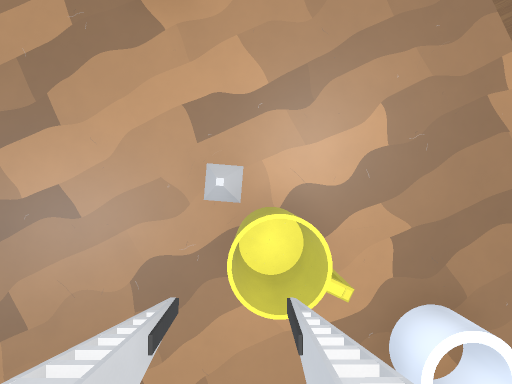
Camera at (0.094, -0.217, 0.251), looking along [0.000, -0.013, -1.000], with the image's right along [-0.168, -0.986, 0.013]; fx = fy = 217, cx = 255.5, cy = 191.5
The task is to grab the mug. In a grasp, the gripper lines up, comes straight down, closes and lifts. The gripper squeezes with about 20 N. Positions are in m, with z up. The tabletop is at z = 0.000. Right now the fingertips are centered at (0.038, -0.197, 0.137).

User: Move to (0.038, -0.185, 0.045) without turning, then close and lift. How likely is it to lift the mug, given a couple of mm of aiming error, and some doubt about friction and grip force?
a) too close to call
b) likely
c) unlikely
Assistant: b

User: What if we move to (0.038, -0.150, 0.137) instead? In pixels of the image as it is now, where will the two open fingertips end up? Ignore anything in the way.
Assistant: (89, 320) and (198, 320)

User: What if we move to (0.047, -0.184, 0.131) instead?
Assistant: (157, 287) and (259, 287)

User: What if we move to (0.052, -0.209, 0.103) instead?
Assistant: (210, 255) and (293, 256)
